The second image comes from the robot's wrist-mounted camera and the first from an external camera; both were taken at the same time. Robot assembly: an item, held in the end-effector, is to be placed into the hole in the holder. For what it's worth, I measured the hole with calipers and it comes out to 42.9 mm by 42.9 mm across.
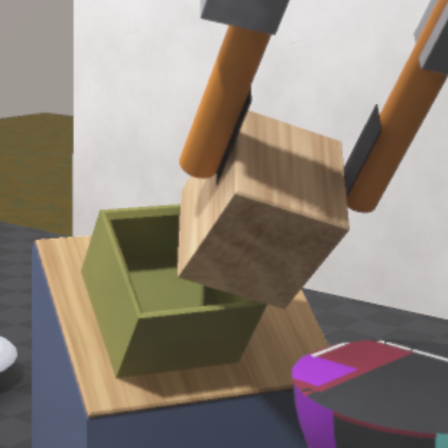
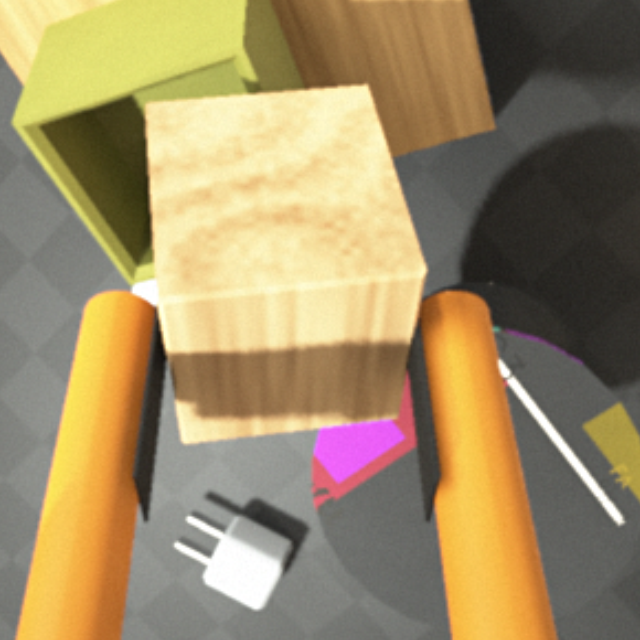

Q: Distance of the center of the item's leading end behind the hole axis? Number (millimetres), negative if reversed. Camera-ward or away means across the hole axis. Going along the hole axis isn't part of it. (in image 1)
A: 9.1
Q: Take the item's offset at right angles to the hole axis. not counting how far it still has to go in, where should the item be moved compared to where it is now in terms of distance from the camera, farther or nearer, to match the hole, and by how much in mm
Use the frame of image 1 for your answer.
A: nearer, 9.1 mm
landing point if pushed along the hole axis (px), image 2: [260, 166]
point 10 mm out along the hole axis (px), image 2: [174, 213]
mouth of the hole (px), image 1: [182, 256]
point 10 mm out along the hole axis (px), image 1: [189, 238]
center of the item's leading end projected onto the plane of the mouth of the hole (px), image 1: [228, 256]
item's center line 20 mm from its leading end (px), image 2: [271, 247]
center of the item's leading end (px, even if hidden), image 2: [259, 177]
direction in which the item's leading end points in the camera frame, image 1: [-0.36, 0.65, 0.67]
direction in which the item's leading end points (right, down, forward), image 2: [-0.14, -0.79, 0.60]
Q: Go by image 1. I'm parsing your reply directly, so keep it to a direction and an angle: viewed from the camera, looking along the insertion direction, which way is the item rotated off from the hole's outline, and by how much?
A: clockwise 20°
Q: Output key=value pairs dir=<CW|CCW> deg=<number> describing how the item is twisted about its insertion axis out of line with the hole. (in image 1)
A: dir=CW deg=20
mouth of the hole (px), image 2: [179, 182]
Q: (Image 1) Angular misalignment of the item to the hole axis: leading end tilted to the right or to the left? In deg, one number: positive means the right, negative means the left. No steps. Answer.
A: -9
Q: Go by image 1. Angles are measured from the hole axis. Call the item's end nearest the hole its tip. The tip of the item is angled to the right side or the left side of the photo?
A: It is angled to the left side.
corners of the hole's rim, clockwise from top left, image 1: [110, 216], [216, 208], [255, 297], [144, 309]
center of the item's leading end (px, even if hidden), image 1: [230, 249]
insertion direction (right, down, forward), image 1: [-0.22, 0.71, 0.67]
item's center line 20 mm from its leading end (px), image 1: [254, 216]
